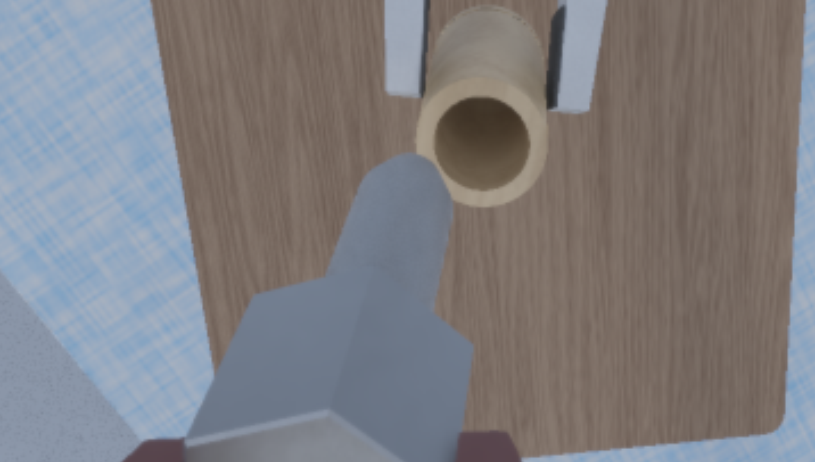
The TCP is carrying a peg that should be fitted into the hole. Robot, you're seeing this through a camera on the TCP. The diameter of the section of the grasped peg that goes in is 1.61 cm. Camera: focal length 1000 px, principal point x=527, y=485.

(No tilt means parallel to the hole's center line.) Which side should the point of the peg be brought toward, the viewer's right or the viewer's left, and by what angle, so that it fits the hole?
The viewer's left, 2.1°

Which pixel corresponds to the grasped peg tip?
x=412, y=182

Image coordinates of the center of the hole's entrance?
x=481, y=144

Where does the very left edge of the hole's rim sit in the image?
x=434, y=136

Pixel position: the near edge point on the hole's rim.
x=489, y=97

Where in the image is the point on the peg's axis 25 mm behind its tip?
x=392, y=251

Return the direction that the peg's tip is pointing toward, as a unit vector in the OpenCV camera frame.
[0.04, -0.65, 0.75]

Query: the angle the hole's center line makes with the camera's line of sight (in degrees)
21.8

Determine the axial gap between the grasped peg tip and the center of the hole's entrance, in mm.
21.5

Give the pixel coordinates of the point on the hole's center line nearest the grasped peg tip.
x=477, y=193

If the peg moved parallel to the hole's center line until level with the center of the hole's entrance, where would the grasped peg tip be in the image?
x=421, y=134
